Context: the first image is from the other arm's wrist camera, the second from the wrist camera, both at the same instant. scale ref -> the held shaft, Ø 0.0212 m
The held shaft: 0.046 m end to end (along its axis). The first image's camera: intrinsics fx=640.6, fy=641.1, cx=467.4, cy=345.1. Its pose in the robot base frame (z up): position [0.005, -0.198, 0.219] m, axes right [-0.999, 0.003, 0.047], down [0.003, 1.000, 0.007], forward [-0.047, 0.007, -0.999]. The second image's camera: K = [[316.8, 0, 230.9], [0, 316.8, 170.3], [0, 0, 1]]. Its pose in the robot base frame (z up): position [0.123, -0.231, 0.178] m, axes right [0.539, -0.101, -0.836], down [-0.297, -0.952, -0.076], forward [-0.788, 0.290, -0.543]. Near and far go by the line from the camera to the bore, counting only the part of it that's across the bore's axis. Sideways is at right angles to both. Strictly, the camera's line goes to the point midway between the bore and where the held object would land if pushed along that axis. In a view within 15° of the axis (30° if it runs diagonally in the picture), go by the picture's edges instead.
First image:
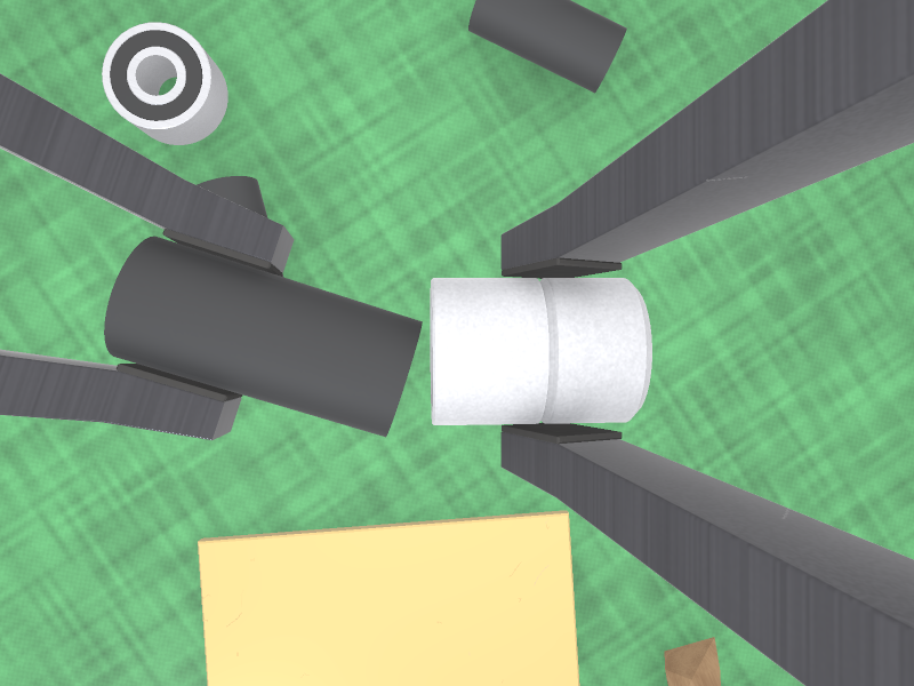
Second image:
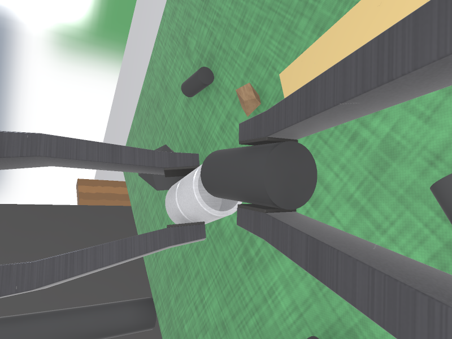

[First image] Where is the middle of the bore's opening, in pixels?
[431, 351]
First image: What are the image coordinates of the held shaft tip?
[404, 378]
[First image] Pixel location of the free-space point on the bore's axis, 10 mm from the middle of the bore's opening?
[374, 352]
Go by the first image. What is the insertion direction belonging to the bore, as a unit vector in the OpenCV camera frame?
[1.00, -0.01, 0.07]
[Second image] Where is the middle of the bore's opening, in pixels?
[220, 187]
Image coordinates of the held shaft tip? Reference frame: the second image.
[222, 173]
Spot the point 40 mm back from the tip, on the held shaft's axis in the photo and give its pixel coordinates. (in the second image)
[279, 175]
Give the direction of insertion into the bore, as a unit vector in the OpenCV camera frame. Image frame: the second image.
[-0.52, 0.30, 0.80]
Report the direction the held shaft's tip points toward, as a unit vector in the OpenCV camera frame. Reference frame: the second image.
[-0.48, 0.00, 0.88]
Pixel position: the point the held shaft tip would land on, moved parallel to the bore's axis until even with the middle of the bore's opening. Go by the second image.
[217, 177]
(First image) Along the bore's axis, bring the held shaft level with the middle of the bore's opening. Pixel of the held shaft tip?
[431, 378]
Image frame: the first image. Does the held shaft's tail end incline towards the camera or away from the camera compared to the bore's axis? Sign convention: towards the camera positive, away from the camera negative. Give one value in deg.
3
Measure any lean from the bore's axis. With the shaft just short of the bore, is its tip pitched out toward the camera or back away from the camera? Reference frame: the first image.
Back away from the camera
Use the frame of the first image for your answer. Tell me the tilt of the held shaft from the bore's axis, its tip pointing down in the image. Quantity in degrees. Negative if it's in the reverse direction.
18
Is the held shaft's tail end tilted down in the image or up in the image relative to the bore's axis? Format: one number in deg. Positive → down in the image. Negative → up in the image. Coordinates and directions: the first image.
-18
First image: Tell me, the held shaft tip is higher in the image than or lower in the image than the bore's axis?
Lower
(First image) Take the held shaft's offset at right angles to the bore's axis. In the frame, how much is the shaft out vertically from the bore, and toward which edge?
4.8 mm, toward the bottom edge
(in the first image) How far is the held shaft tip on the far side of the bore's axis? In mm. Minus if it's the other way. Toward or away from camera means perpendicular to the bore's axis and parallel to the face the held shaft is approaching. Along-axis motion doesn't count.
-0.6
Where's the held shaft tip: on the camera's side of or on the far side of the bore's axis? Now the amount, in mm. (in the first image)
Camera's side, 0.6 mm
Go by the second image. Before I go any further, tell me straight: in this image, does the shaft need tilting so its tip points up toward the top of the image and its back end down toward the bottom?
No
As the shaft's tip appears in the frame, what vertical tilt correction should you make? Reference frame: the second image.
Tip tilted down
